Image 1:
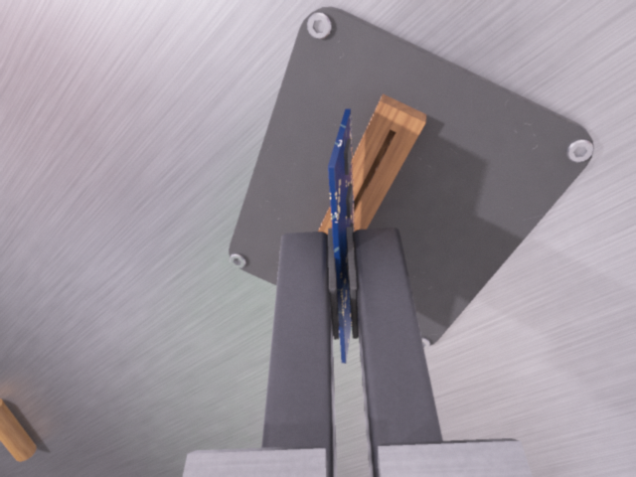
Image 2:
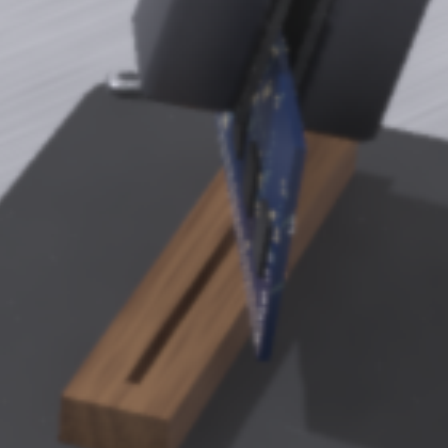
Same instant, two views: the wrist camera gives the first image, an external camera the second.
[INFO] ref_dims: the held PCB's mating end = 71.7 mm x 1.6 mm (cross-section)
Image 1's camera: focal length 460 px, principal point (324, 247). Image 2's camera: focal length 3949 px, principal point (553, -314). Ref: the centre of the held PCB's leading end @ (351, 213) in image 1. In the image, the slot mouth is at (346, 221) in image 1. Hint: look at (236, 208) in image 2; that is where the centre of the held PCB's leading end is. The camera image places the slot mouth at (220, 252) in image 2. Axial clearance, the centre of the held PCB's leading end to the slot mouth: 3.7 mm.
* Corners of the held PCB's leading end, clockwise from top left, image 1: (345, 113), (351, 113), (356, 288), (352, 288)
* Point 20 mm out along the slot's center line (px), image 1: (335, 255)
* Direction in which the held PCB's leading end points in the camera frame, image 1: [0.15, -0.63, 0.76]
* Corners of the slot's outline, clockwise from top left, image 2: (289, 138), (303, 141), (141, 381), (126, 377)
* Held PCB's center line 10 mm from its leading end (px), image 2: (246, 147)
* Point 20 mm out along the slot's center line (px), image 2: (230, 124)
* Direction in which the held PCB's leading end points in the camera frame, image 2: [-0.17, 0.89, 0.42]
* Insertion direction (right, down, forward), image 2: [-0.10, 0.92, 0.37]
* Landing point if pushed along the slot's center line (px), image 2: (234, 232)
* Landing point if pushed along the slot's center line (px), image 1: (353, 207)

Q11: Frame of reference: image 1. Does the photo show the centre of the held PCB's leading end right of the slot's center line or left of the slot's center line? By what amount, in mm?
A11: 1 mm right

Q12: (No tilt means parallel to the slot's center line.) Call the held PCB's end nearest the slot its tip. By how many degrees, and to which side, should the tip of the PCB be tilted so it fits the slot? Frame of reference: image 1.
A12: 5° to the right

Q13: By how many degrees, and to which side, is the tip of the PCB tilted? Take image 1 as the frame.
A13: 5° to the left

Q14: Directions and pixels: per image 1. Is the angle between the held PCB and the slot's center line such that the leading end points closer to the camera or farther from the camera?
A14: Closer

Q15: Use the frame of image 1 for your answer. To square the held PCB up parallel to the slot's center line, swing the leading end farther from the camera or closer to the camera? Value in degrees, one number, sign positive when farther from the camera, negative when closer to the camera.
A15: 3

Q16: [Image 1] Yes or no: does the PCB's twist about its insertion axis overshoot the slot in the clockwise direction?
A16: No

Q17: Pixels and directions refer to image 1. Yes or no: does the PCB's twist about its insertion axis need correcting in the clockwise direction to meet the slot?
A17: Yes

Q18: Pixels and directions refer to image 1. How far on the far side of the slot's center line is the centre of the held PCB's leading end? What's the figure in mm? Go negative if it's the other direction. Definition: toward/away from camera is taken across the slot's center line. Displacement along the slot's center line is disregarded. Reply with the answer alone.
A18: -6

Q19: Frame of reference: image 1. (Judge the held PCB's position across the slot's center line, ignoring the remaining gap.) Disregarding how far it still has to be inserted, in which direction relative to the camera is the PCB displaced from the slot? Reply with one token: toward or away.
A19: toward

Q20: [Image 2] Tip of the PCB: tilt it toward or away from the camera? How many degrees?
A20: Toward, 4°

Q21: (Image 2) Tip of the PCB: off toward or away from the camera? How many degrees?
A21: Away, 4°

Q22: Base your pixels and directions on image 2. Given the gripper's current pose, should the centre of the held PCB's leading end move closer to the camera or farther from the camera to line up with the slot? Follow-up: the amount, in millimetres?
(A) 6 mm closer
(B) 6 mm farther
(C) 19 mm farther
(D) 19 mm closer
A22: A

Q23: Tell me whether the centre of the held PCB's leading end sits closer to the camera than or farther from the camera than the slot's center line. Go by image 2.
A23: Farther
